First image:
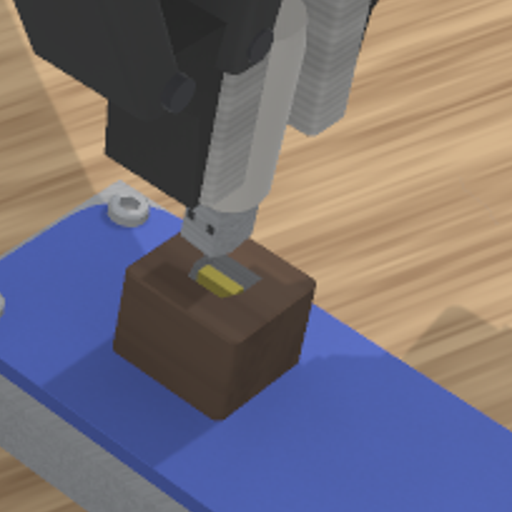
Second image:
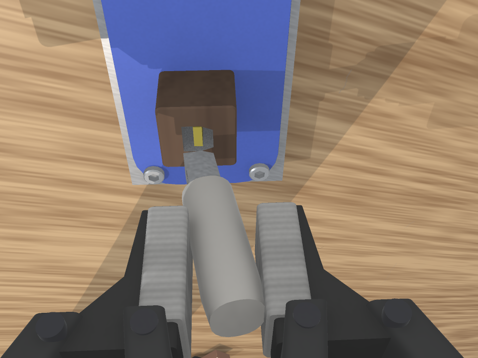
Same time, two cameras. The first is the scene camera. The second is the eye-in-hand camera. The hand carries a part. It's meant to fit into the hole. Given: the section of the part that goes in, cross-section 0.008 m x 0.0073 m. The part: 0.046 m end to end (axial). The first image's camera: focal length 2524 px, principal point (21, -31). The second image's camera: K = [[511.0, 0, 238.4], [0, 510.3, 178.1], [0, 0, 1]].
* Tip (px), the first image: (212, 233)
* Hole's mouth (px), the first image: (221, 275)
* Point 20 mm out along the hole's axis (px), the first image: (244, 163)
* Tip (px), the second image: (199, 163)
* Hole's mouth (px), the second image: (197, 139)
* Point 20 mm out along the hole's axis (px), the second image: (197, 199)
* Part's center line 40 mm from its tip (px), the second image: (231, 292)
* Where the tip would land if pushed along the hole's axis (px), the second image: (199, 146)
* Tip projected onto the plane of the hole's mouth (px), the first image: (206, 266)

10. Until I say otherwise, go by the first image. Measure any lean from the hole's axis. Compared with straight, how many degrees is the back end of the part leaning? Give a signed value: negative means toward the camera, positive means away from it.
-12°

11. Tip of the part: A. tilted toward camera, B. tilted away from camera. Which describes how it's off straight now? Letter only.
B

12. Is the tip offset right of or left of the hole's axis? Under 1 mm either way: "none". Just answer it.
Left

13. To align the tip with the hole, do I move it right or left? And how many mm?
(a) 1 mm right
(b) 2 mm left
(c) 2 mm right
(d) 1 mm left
c

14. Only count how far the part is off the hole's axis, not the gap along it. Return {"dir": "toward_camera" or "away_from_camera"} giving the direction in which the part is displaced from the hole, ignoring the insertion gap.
{"dir": "away_from_camera"}
